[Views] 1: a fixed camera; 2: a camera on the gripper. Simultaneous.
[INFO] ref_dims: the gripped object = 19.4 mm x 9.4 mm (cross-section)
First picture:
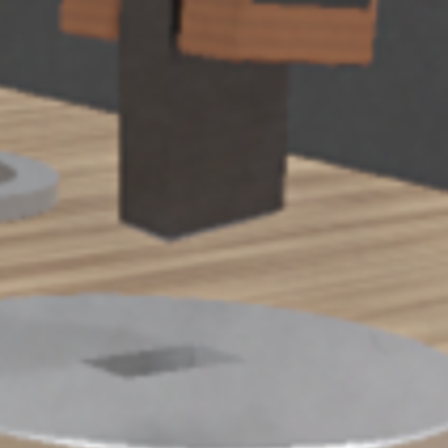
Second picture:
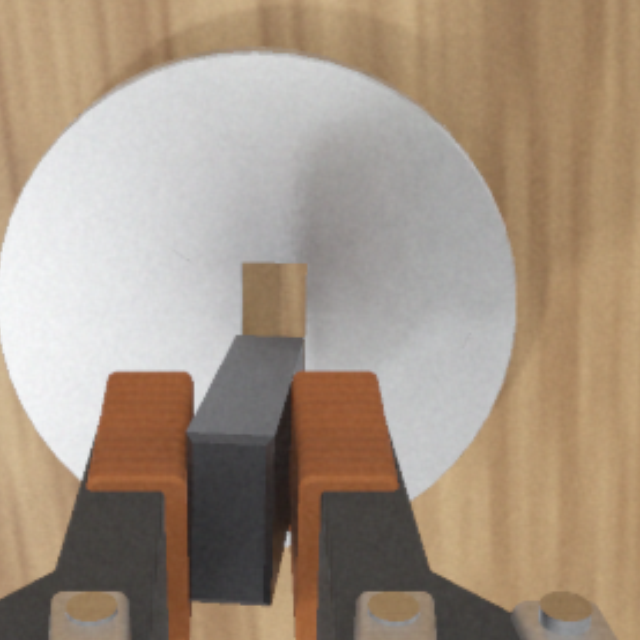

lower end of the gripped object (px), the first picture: [202, 220]
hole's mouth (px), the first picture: [162, 360]
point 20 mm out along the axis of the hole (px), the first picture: [171, 203]
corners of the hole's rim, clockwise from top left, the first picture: [76, 361], [195, 343], [246, 360], [126, 378]
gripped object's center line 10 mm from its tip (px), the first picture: [203, 143]
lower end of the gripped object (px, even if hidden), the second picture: [269, 402]
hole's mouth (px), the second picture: [273, 326]
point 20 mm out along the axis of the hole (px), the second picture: [269, 374]
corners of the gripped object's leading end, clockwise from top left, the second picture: [242, 339], [298, 341], [295, 464], [241, 462]
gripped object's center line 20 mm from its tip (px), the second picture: [254, 445]
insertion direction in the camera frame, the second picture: [0.05, -0.38, 0.92]
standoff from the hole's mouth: 17 mm
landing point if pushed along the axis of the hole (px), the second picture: [272, 358]
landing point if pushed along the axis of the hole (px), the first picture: [193, 355]
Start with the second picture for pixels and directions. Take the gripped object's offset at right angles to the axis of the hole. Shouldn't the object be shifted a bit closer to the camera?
Yes
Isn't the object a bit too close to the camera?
No
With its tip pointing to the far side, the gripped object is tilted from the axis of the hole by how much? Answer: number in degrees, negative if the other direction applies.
+6.4
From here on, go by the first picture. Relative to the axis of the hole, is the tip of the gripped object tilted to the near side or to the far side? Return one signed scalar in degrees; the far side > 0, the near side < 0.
+7.2
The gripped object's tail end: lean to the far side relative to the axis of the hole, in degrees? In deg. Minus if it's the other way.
-7.2
